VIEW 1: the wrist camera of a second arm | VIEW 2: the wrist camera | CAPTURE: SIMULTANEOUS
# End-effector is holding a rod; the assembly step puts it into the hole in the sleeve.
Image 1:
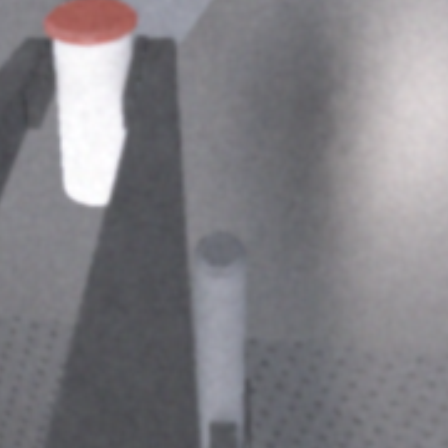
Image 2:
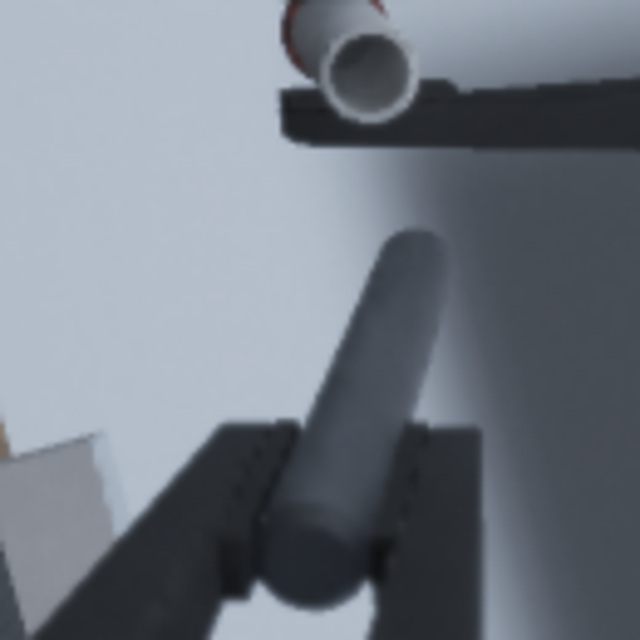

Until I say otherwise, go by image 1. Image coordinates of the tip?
[220, 250]
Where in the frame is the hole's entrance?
[101, 183]
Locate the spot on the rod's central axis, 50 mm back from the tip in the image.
[221, 384]
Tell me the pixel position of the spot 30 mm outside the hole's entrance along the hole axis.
[109, 311]
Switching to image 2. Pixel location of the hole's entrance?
[370, 73]
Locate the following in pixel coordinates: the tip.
[416, 263]
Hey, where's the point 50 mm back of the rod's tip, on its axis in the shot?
[362, 416]
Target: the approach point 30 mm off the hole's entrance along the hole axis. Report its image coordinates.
[411, 124]
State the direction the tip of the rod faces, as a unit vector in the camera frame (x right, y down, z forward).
[0.05, -0.28, 0.96]
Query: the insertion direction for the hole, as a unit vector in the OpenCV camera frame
[-0.24, -0.27, 0.93]
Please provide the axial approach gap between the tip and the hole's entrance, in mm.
12.4 mm
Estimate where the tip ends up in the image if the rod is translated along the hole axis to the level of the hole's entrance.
[400, 235]
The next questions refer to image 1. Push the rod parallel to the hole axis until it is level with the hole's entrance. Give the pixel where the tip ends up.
[219, 194]
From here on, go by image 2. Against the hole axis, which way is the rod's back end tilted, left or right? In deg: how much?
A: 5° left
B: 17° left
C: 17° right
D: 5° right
B
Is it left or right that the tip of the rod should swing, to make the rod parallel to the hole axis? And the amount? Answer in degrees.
Left, 17°
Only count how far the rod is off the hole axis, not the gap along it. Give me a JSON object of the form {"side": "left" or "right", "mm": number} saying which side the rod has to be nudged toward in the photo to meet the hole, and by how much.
{"side": "left", "mm": 3.4}
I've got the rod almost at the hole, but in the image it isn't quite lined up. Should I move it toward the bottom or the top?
top
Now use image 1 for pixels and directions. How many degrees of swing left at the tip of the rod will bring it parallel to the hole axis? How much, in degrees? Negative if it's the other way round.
-1
